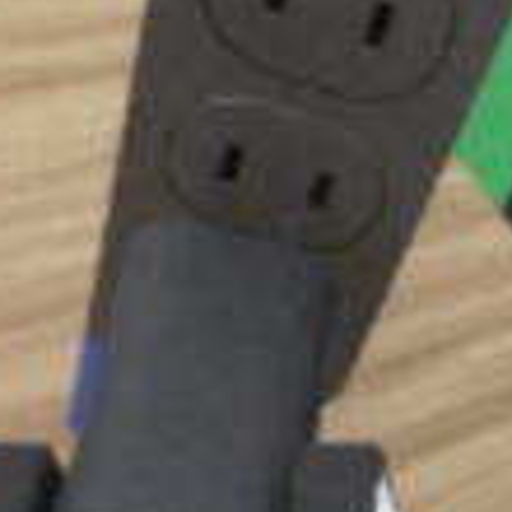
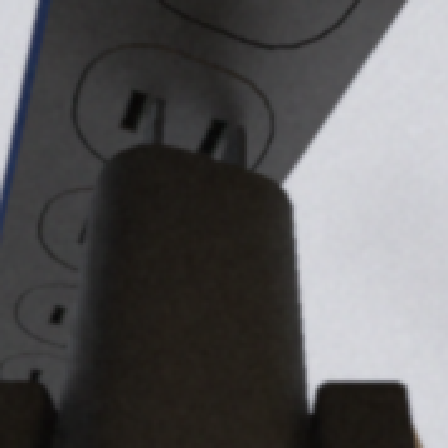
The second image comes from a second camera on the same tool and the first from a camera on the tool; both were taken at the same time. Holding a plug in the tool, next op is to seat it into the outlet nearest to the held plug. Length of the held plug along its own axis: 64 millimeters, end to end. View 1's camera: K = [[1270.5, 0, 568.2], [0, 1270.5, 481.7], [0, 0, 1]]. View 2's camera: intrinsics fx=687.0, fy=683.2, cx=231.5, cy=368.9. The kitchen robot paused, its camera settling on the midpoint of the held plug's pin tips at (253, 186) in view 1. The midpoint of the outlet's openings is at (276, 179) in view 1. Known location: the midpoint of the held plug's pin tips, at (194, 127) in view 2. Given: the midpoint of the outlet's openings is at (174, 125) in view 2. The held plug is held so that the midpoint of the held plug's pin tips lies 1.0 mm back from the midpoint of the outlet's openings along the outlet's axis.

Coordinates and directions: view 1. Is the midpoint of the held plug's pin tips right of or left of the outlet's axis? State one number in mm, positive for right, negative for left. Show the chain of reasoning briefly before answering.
Tip at (253, 186), outlet at (276, 179)
Gap along the axis ≈ 1.0 mm
Pushed straight in, it lands at (254, 182)
Its miss has a component of 21.1 px left
Scale that way ≈ 7.39 px/mm
Offset = 21.1 / 7.39 = 2.9 mm
So: -2.9
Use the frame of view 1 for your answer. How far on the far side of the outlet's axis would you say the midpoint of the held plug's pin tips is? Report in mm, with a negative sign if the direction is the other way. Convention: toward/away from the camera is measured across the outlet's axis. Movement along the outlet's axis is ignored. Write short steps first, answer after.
View 1: tip at (253, 186), outlet at (276, 179)
View 2: tip at (194, 127), outlet at (174, 125)
Let g be the gap along the axis, d the offset away from view 1's camera, and s the offset to the right in view 1
s ≈ -2.9 mm
In view 1 it looks 1.8 mm out along the axis: 0.67 g + 0.74 d + 0.01 s = 1.8
In view 2 it looks -0.1 mm out along the axis: 0.64 g - 0.75 d - 0.16 s = -0.1
Solving: g = 1.0 mm, d = 1.6 mm
So: 1.6
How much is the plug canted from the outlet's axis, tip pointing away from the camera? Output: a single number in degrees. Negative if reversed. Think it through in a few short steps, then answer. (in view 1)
If it were straight, the plug would be seen about 43° from end-on
It's seen about 45° from end-on
Its tail end leans 45 - 43 = 2° away from the camera, so its tip points toward the camera
So: -2
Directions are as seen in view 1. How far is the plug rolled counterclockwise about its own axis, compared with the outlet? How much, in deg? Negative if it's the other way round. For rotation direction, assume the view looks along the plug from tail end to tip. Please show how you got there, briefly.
Across its tip, its midline runs from (201, 171) to (303, 201)
Matched to the outlet, that would run from (202, 171) to (303, 201)
So it's rolled about 1° counterclockwise
So: 1
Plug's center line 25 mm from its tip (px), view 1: (225, 322)
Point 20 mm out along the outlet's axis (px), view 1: (256, 281)
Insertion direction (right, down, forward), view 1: [-0.01, -0.81, 0.59]
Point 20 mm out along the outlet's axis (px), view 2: (167, 222)
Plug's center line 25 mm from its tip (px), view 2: (190, 248)
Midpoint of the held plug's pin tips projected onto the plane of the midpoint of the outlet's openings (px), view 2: (195, 122)
